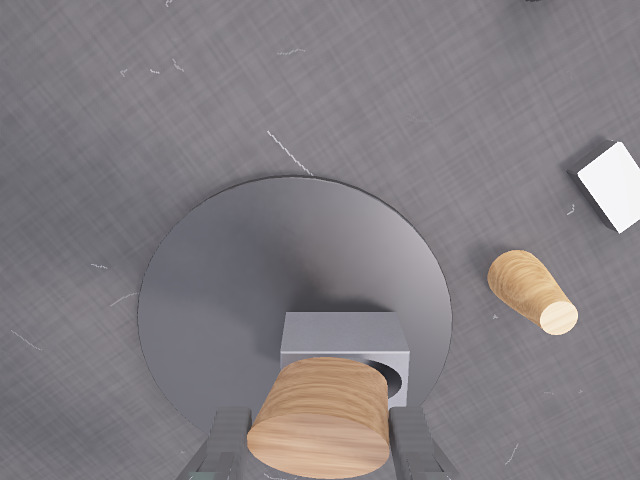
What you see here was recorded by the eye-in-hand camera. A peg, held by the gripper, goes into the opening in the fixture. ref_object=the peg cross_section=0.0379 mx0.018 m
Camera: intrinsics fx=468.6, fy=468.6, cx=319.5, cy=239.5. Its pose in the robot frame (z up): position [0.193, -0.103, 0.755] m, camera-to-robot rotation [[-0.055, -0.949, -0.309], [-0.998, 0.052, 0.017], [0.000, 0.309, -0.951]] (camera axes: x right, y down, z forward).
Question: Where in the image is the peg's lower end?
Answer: (331, 382)
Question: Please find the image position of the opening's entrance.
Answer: (344, 383)
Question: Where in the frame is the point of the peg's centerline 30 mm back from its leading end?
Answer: (321, 427)
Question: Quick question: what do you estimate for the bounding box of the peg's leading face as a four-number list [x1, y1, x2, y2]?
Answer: [279, 357, 386, 407]
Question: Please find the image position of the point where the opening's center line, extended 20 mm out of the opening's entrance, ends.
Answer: (347, 421)
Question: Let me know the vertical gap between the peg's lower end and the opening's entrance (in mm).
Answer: 3.1 mm
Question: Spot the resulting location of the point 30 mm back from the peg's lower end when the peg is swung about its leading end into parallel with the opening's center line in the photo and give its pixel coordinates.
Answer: (334, 445)
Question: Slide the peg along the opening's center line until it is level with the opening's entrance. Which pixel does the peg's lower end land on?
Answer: (331, 377)
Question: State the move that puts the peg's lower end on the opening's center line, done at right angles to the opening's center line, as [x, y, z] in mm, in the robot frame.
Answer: [-2.7, -4.4, 0.0]
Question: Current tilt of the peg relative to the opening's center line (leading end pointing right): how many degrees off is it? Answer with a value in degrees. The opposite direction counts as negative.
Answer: 6.5
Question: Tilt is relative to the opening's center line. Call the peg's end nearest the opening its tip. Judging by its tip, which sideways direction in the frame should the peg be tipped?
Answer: Left
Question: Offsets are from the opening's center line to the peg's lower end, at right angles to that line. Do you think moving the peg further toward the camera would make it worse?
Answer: Yes
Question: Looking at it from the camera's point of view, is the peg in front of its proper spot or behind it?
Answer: front
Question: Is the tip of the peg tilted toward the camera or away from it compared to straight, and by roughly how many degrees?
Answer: Away from the camera, 11.3°
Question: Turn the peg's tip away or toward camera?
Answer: toward
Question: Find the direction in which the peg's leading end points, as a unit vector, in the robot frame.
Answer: [-0.19, -0.12, -0.97]
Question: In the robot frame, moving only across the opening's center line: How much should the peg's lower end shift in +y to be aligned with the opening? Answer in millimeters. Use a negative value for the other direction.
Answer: -4.4
